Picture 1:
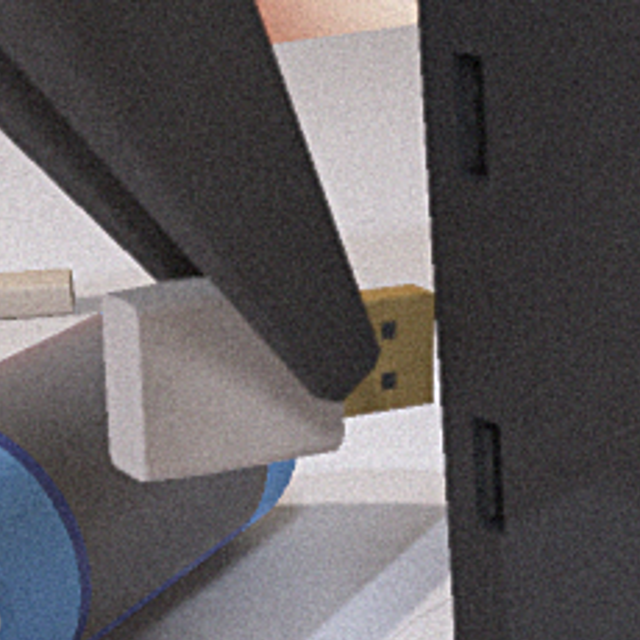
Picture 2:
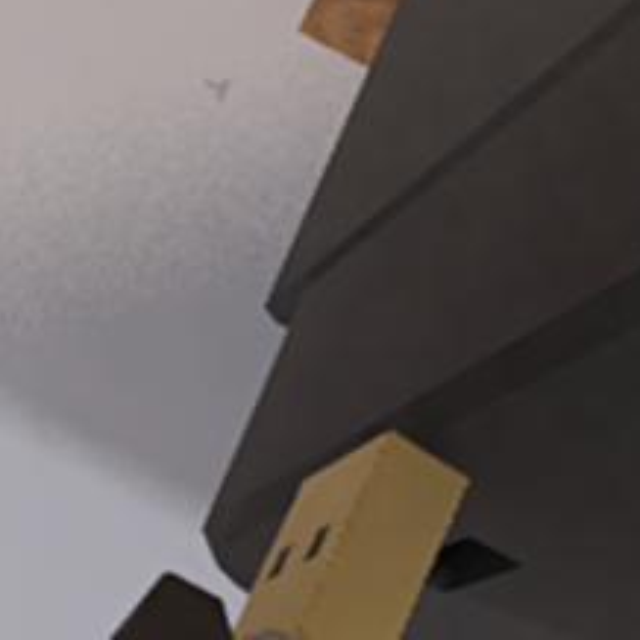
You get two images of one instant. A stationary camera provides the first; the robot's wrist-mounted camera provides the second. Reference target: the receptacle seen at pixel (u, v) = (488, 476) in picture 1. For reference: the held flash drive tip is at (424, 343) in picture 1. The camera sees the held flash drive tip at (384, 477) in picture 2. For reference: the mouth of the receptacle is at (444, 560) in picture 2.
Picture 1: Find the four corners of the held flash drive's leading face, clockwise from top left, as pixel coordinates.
(412, 282), (436, 291), (435, 404), (412, 394)
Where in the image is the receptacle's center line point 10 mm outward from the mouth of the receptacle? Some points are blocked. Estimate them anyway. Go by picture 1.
(411, 498)
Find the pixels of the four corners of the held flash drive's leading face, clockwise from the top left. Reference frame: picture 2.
(304, 478), (391, 426), (472, 476), (377, 523)
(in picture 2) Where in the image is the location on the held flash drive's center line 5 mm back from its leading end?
(343, 564)
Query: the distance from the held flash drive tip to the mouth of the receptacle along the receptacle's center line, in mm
1
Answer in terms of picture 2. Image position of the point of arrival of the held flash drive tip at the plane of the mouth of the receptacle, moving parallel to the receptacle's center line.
(394, 450)
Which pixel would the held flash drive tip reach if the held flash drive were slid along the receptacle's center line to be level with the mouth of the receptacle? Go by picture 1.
(435, 341)
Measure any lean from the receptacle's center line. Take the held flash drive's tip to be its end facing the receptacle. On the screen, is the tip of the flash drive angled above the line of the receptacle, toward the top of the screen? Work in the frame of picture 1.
No
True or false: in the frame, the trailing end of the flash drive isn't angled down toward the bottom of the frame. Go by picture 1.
True
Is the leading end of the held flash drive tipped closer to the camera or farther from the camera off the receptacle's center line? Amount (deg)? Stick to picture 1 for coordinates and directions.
2° closer
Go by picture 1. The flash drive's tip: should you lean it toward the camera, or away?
away
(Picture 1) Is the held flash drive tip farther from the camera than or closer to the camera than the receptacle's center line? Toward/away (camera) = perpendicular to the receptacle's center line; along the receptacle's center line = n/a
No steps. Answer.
farther
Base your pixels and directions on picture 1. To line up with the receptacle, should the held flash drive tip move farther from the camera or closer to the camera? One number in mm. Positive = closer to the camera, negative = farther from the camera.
3
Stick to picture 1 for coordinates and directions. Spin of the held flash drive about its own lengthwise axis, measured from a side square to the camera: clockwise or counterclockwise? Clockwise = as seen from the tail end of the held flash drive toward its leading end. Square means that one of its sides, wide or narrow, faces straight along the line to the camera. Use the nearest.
clockwise
